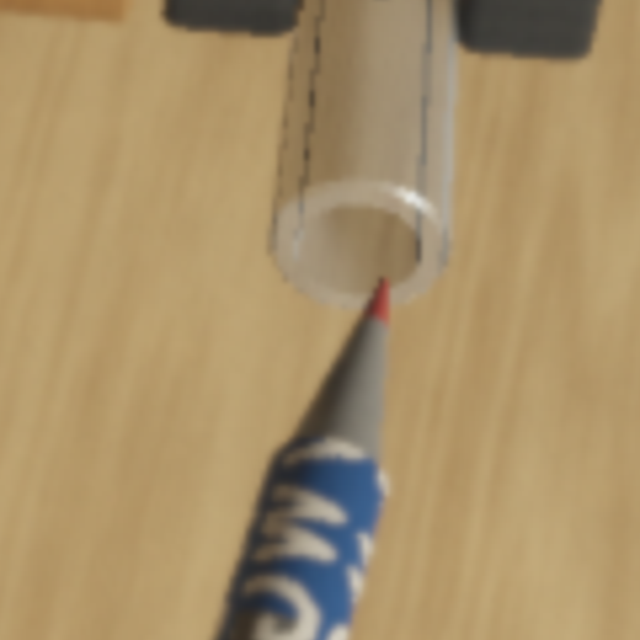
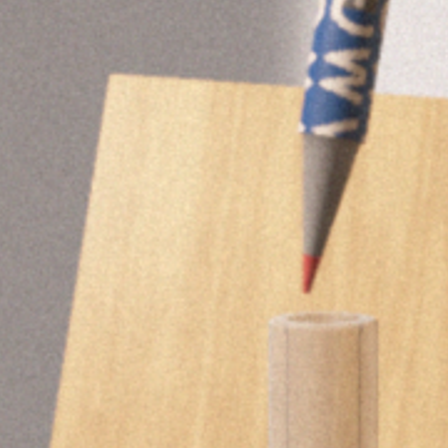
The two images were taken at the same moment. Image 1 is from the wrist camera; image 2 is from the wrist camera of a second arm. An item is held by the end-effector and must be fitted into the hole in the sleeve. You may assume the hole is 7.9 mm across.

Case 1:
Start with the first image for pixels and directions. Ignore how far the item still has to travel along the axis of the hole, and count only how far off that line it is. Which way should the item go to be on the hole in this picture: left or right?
left

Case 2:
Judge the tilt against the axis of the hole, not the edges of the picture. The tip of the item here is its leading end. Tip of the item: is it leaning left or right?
Right.

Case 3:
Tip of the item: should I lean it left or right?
Left.

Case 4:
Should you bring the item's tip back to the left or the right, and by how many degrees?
The left, 9°
